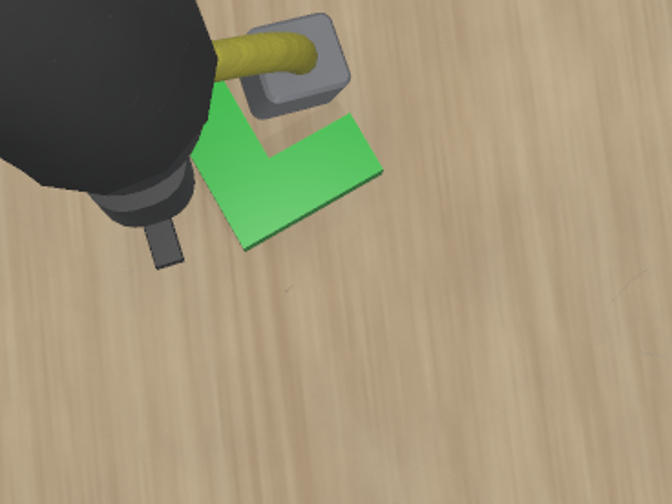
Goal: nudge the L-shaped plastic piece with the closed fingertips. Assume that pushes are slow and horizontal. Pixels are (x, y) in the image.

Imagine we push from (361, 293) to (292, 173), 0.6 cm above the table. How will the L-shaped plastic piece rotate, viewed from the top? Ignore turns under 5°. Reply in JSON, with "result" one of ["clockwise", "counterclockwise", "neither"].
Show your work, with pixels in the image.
In the image, it goes mostly up.
The center of mass is at (261, 159).
The push's line passes right of the center of mass.
Pushing up, right of the center of mass, turns it counterclockwise.
Answer: {"result": "counterclockwise"}
